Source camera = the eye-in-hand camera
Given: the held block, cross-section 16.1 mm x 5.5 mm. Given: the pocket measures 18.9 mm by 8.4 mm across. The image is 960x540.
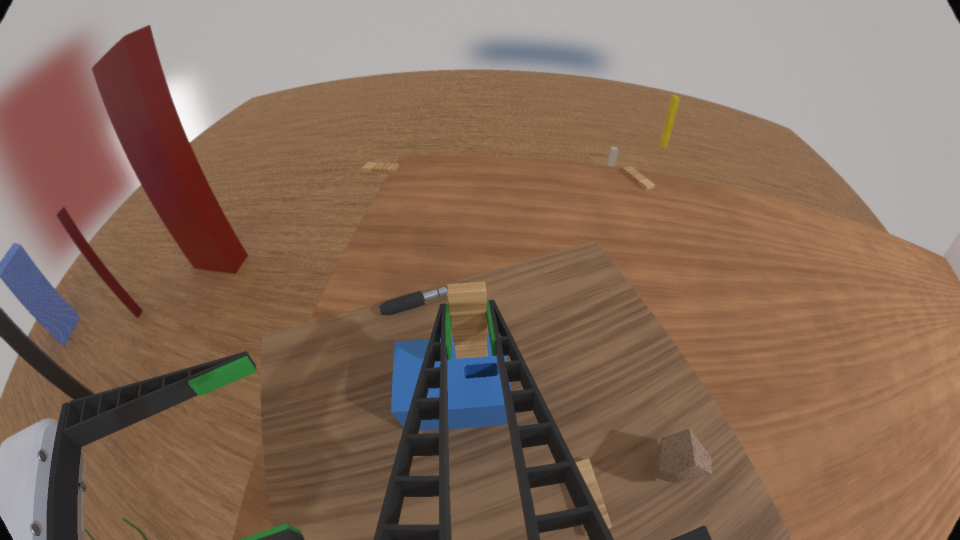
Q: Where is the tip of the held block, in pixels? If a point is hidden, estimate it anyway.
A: [471, 353]
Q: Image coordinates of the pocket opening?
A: [480, 370]
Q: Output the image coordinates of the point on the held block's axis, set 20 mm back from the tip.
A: [469, 329]
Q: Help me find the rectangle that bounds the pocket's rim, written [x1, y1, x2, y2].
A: [463, 362, 498, 378]
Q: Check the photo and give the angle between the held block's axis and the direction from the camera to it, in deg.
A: 35
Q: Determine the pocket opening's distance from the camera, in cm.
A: 19.2 cm
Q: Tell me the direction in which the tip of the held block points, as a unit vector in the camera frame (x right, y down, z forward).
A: [0.03, 0.76, 0.65]
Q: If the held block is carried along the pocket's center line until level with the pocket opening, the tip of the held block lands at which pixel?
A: [472, 370]
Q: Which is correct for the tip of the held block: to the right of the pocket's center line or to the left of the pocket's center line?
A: left
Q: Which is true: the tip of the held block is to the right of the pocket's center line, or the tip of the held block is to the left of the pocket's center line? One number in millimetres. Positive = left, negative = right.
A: 4.6
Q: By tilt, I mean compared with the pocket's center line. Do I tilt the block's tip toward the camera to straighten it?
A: No.
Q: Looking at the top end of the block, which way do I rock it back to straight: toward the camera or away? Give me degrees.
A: Toward the camera, 7°
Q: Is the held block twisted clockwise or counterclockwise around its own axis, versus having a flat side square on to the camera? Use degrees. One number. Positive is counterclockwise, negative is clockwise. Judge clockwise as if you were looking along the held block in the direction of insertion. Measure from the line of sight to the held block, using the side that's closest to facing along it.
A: 0
